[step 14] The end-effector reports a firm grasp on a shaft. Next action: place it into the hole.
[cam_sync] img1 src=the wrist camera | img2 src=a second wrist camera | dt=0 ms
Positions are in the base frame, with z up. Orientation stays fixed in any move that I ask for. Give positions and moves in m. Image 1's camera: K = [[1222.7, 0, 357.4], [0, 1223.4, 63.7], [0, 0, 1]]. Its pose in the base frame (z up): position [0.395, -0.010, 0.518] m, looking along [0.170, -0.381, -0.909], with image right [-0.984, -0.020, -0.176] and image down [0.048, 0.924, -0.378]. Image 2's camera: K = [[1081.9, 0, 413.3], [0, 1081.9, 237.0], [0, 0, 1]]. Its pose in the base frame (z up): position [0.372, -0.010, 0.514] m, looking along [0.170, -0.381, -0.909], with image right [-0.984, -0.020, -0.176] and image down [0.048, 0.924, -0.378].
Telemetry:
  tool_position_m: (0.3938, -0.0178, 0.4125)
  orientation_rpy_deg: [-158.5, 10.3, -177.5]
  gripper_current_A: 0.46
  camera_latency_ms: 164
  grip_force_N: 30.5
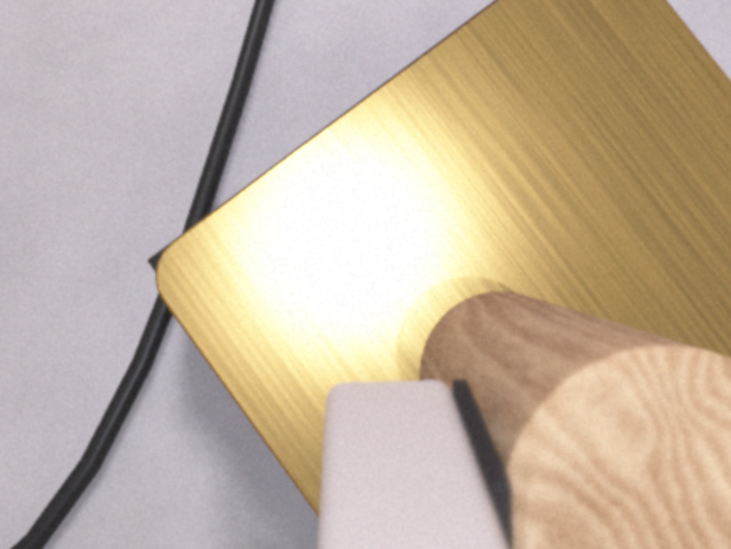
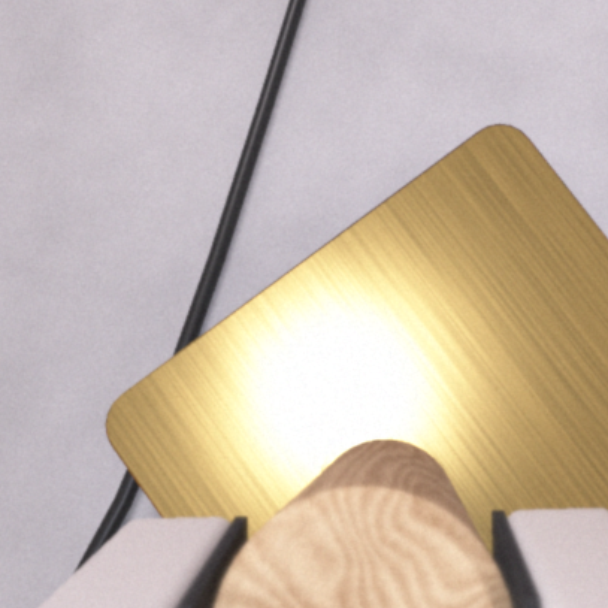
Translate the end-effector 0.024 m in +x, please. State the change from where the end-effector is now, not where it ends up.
(0.0240, 0.0000, 0.0000)

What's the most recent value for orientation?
[-158.5, 10.3, -177.5]

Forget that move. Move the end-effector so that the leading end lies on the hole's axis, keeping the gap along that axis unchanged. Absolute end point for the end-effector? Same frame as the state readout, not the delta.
(0.3947, -0.0178, 0.4127)
